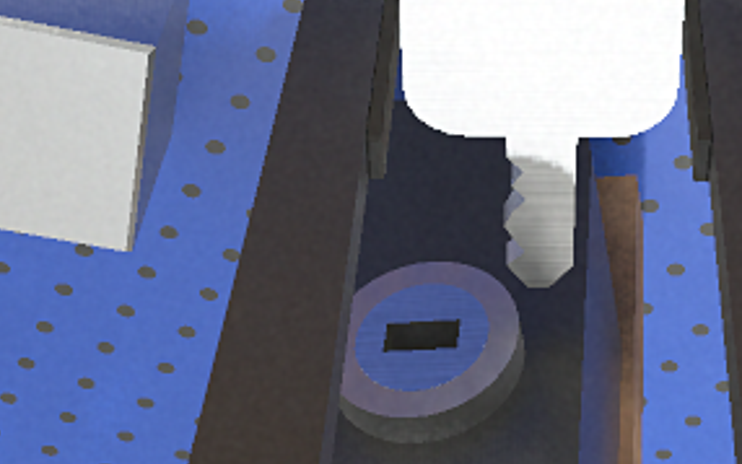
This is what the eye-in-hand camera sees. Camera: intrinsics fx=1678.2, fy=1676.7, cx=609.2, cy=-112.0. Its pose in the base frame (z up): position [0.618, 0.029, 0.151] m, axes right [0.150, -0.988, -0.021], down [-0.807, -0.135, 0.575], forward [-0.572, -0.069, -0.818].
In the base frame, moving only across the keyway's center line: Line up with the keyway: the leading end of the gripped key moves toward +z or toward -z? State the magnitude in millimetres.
+z, 4.9 mm
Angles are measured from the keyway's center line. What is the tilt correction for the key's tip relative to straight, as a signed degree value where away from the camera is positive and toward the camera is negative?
-3°
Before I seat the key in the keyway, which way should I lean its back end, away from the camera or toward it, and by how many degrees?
Away from the camera, by 3 degrees.
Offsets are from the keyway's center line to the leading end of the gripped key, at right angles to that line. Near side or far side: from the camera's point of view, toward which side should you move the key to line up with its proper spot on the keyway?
Near side
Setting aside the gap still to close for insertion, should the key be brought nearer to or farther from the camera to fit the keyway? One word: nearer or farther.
nearer
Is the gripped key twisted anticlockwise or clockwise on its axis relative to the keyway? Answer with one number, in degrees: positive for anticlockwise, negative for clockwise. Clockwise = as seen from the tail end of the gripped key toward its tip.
+2
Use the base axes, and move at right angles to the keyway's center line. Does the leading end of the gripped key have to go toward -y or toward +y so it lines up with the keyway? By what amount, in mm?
+y, 10.1 mm
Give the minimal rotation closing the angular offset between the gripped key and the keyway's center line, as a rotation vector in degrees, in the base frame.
[0, 0, 8]
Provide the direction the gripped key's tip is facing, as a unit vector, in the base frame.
[-0.99, -0.12, -0.01]
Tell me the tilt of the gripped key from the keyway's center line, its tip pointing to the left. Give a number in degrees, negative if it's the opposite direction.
+8
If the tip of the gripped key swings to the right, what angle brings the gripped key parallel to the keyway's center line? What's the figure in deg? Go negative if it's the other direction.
+8
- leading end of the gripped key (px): (538, 276)
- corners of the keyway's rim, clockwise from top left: (387, 323), (460, 319), (457, 348), (382, 352)
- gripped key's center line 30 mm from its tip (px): (541, 24)
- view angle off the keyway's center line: 42°
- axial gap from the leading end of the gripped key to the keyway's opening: 1.4 mm
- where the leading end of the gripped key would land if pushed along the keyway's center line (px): (540, 286)
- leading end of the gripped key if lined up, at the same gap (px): (419, 325)
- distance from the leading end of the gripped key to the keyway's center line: 11.5 mm
